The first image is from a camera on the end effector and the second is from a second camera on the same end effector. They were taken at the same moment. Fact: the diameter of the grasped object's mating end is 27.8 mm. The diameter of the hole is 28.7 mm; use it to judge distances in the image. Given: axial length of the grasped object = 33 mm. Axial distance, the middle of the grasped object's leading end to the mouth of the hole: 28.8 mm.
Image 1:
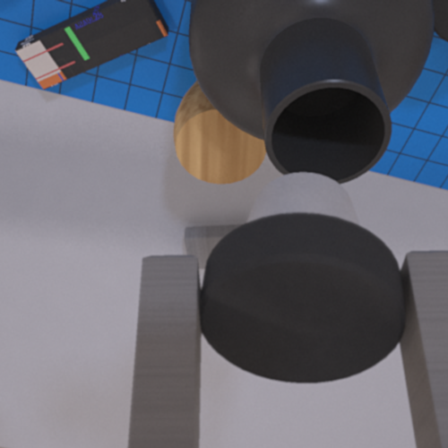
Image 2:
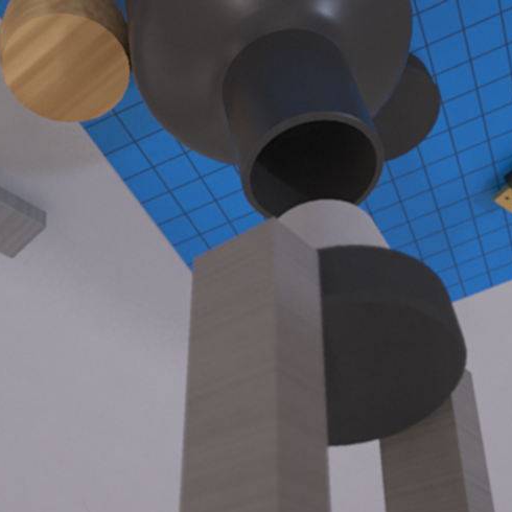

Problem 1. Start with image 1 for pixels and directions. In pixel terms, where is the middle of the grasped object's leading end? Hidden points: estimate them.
(303, 210)
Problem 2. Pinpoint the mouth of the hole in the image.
(327, 137)
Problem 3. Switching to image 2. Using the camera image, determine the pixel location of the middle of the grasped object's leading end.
(321, 244)
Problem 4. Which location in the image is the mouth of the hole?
(313, 173)
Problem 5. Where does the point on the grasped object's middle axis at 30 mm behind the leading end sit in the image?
(345, 367)
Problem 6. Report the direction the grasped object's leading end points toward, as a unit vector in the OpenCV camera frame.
[-0.09, -0.72, 0.69]
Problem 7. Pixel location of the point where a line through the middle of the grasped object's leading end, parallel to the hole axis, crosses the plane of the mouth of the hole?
(292, 150)
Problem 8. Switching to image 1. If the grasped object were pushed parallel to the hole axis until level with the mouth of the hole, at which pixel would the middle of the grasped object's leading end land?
(294, 136)
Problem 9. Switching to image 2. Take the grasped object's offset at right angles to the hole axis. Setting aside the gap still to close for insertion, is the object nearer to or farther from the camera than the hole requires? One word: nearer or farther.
nearer
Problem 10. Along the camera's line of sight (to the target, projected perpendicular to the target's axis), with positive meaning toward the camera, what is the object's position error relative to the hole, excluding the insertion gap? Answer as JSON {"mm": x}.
{"mm": 8}
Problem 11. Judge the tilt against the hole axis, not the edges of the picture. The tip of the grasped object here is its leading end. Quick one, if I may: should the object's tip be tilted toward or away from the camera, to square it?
Toward
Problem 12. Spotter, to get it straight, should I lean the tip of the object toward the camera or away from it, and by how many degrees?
Toward the camera, 4°
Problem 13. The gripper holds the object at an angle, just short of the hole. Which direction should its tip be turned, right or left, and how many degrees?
Left, 4 degrees
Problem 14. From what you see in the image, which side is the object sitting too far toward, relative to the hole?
The left
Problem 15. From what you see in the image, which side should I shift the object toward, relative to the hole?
The right
